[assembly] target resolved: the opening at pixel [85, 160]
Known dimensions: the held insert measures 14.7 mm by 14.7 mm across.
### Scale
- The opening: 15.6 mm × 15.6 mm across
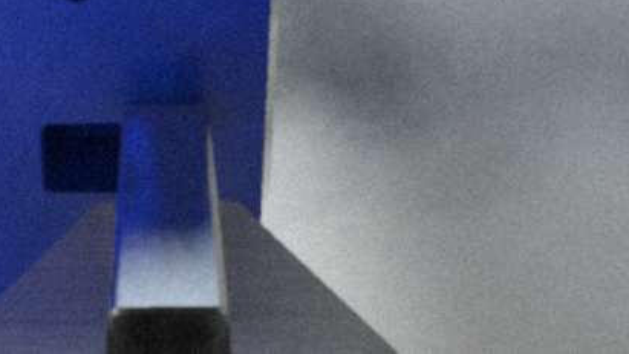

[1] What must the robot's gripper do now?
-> Move the held insert 14 mm to the left and 11 mm further from the camera. Then guide it straight in.
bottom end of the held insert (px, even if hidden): (166, 139)
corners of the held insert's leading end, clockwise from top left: (125, 106), (205, 105), (204, 170), (127, 171)
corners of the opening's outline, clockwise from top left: (40, 125), (125, 125), (127, 194), (46, 195)
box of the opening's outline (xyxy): [40, 125, 127, 195]
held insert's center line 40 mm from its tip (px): (168, 339)
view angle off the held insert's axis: 37°
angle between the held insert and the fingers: 3°
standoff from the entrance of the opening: 7 mm
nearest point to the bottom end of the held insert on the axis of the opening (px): (81, 186)
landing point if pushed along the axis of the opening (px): (165, 115)
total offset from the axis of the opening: 18 mm
